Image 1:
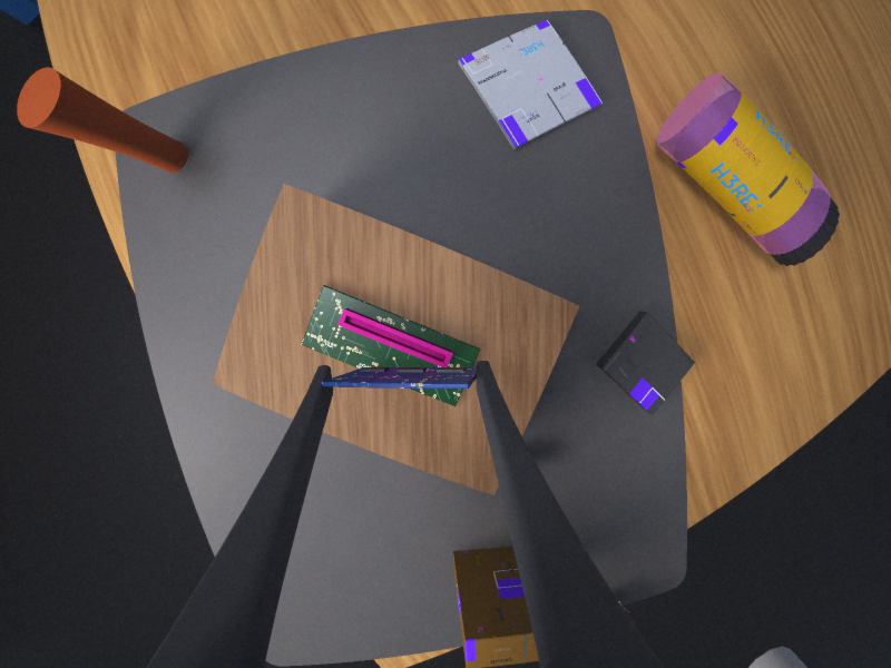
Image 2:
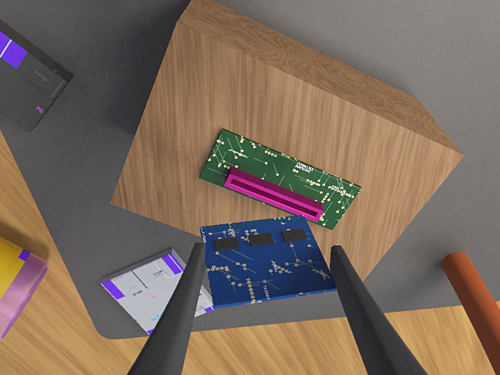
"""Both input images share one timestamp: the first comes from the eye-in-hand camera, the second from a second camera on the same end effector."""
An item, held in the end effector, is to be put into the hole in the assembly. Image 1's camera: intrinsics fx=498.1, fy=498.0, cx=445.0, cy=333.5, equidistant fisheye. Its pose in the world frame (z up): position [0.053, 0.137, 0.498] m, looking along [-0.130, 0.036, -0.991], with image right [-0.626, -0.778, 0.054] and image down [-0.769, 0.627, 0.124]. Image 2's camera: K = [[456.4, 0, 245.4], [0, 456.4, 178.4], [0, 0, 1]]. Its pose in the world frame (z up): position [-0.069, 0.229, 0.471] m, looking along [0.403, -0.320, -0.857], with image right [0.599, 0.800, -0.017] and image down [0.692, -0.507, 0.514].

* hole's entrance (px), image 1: [395, 339]
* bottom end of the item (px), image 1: [421, 369]
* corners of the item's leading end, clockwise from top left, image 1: [365, 367], [480, 367], [480, 371], [365, 371]
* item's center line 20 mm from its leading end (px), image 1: [409, 376]
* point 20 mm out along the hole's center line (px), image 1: [393, 346]
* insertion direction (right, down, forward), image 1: [-0.05, -0.12, 0.99]
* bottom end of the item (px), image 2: [252, 221]
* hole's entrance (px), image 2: [274, 198]
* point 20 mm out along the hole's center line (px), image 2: [276, 223]
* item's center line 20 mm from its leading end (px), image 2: [263, 254]
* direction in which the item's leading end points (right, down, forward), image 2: [-0.20, -0.58, 0.79]
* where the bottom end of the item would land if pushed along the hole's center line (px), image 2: [252, 184]
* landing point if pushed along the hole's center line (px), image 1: [421, 356]
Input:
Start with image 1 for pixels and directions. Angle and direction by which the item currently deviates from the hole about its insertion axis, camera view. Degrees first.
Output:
24° counterclockwise
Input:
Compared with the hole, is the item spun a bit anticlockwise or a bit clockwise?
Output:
anticlockwise
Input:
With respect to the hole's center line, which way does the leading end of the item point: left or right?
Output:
right
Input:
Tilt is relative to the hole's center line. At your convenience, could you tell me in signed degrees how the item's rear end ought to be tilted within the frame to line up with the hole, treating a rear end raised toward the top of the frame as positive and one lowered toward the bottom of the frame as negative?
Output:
-5°
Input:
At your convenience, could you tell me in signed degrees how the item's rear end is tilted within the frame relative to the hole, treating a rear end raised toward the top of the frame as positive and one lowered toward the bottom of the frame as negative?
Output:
+5°
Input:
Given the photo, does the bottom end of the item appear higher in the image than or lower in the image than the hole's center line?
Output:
lower
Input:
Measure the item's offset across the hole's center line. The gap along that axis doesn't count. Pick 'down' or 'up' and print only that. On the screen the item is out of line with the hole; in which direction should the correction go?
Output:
up
